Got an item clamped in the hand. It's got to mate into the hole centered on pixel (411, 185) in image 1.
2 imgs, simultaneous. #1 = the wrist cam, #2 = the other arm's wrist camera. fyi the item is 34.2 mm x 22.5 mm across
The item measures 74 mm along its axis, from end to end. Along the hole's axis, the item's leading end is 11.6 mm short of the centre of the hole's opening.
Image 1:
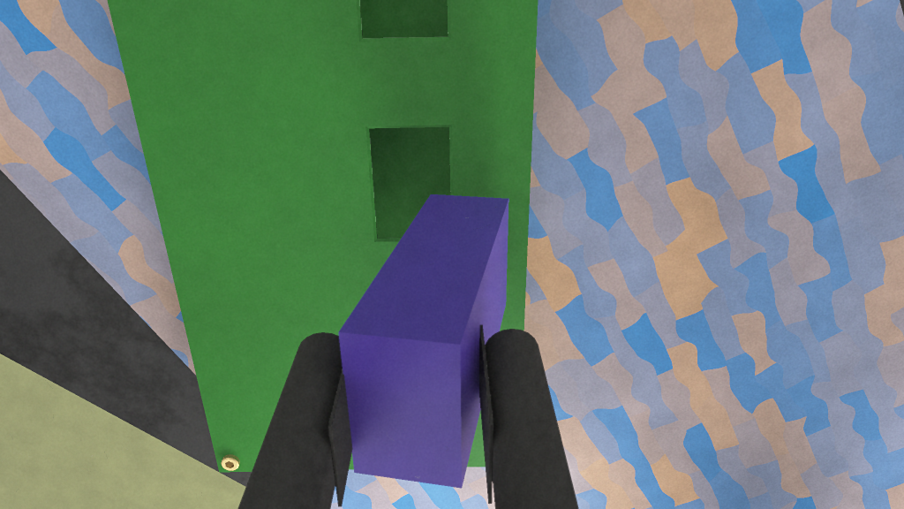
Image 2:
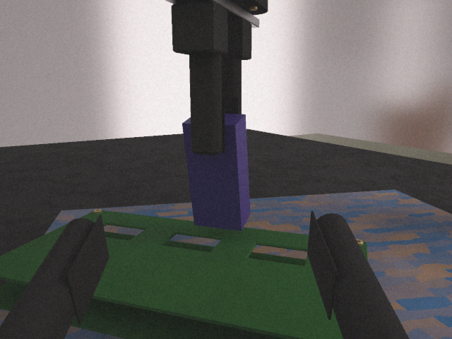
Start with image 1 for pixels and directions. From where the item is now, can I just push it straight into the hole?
No. Tilt the item's tail end 12° to the right, pivoting on its tip. Shift the item 17.5 mm to the left and 15.9 mm nearer to the camera. Then slide it straight in.

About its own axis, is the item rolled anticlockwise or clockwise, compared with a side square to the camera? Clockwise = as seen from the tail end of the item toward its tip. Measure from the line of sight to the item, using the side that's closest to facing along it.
Anticlockwise
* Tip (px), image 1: (469,250)
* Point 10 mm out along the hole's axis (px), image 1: (410,197)
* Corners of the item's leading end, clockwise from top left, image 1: (430,194), (508,198), (506,303), (434,297)
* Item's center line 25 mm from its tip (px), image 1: (452,291)
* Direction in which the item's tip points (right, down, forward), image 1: [0.20, -0.43, 0.88]
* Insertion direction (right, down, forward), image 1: [-0.01, -0.43, 0.90]
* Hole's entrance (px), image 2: (191,241)
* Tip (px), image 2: (222,219)
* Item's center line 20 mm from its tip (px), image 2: (220,194)
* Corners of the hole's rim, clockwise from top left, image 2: (160,244), (176,231), (221,237), (209,251)
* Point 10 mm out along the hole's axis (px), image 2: (191,227)
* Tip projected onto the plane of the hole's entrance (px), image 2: (222,234)
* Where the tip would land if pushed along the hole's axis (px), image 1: (468,234)

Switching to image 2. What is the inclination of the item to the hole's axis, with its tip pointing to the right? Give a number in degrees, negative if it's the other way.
4

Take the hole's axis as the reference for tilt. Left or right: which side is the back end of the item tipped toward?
Left

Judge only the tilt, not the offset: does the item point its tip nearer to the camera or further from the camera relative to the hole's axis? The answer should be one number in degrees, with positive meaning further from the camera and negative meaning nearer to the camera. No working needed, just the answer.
11

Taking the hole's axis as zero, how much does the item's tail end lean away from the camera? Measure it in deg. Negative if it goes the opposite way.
-11
